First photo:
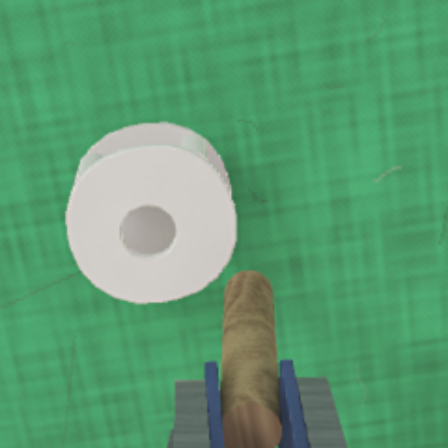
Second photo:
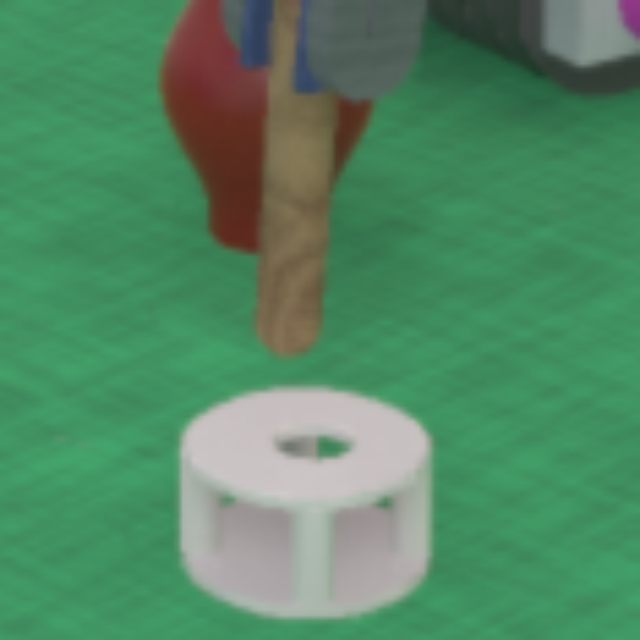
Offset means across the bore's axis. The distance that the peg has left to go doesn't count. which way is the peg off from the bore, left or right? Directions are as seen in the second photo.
left

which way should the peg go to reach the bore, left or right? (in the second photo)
right

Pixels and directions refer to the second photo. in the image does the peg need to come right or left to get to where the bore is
right

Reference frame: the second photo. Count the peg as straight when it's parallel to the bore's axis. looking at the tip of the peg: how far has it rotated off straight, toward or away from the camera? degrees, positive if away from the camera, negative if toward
+3°

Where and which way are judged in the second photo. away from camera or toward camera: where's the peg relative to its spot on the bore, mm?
away from camera, 19.3 mm

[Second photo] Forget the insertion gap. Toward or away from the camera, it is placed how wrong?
Too far away from the camera

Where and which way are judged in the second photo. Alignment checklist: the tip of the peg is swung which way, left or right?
left
